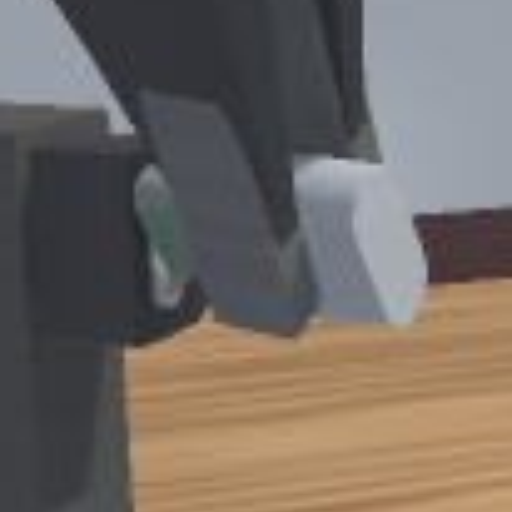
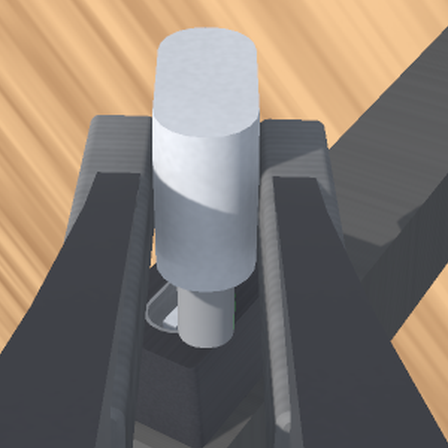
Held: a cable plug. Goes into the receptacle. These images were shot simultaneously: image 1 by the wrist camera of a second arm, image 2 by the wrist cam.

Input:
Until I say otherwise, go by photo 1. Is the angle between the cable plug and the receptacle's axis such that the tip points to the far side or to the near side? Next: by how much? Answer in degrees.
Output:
3° to the far side
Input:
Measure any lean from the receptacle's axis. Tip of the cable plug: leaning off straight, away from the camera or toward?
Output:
Away
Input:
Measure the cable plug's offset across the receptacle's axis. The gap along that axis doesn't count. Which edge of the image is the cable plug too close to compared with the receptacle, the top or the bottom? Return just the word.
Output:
top
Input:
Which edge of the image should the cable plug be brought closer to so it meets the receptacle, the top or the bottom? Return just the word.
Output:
bottom
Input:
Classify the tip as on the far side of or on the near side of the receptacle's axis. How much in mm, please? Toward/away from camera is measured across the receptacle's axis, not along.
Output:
4 mm to the near side
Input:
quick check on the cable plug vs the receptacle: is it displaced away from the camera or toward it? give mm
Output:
toward the camera, 4 mm
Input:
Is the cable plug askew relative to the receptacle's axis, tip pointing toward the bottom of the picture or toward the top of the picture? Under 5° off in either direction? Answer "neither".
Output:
neither
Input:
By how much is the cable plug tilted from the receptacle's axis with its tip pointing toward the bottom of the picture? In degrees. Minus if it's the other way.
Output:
-2
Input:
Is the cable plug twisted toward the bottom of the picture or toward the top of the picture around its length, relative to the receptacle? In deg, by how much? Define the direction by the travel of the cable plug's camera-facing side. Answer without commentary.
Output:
33° down
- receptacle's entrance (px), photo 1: x=166, y=241
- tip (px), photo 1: x=161, y=221
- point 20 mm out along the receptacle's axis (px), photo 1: x=329, y=254
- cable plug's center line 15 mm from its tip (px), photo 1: x=282, y=235
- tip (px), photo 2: x=206, y=303
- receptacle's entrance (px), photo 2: x=197, y=288
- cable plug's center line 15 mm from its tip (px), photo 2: x=206, y=191
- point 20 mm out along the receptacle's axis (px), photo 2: x=185, y=138
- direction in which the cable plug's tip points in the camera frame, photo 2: [-0.01, 0.80, 0.60]
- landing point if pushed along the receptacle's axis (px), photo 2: x=207, y=315
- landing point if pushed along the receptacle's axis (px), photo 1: x=147, y=220
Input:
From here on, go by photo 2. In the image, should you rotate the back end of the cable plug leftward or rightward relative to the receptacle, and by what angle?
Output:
Leftward, 3°
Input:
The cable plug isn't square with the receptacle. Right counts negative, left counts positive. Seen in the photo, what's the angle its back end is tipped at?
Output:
-3°
